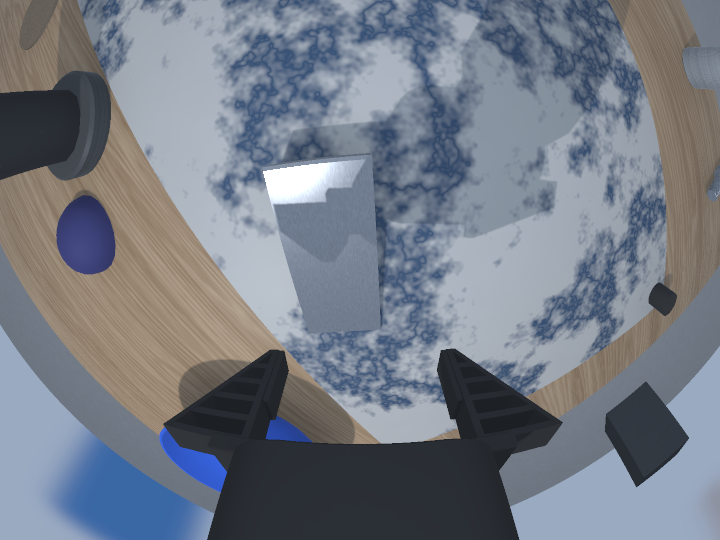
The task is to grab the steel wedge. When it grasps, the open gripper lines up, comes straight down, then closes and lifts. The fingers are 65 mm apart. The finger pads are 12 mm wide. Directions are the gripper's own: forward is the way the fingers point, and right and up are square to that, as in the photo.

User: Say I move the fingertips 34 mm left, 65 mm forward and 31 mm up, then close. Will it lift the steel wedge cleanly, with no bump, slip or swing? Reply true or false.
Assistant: false

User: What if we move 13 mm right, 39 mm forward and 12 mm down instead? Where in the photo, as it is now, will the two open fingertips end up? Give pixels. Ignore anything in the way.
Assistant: (327, 329) and (442, 327)

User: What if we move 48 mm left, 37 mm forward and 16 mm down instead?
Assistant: (227, 334) and (334, 339)

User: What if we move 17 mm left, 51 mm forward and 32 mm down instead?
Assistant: (285, 342) and (387, 343)

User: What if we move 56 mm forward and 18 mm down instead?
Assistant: (310, 320) and (414, 320)

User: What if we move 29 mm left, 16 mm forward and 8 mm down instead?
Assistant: (242, 347) and (370, 351)

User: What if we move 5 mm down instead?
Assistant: (288, 368) and (436, 367)

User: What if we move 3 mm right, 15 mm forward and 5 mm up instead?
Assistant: (298, 332) and (438, 330)

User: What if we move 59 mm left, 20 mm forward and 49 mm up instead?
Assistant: (168, 242) and (296, 236)
